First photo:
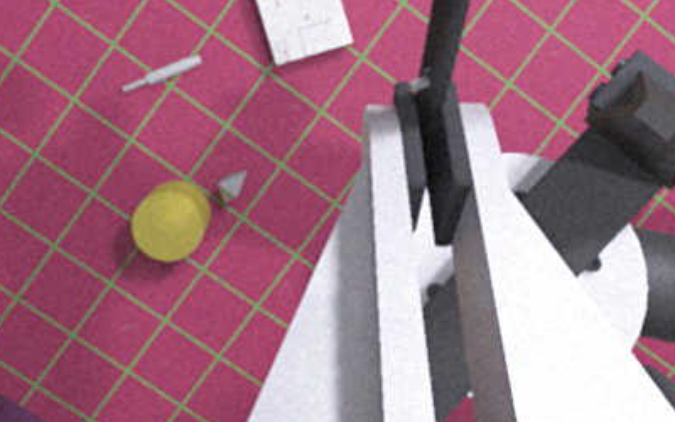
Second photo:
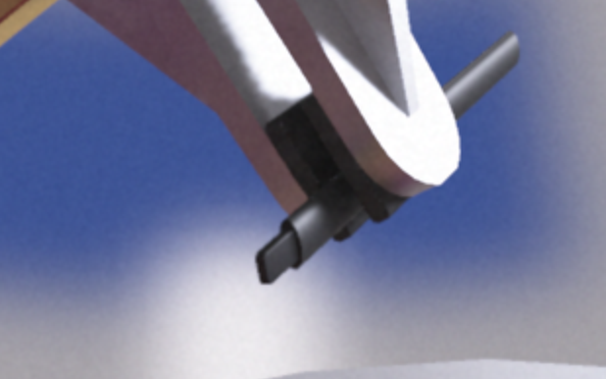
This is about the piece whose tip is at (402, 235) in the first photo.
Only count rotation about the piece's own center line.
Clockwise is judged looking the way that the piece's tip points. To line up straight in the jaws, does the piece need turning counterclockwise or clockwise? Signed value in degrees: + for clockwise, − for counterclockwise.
25

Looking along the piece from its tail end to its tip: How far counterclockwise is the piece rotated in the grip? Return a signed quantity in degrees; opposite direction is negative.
25

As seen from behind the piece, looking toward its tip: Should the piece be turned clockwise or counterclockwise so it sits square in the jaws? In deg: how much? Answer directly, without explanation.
Clockwise, 25°

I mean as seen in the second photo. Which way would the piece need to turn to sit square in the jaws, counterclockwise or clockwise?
Counterclockwise
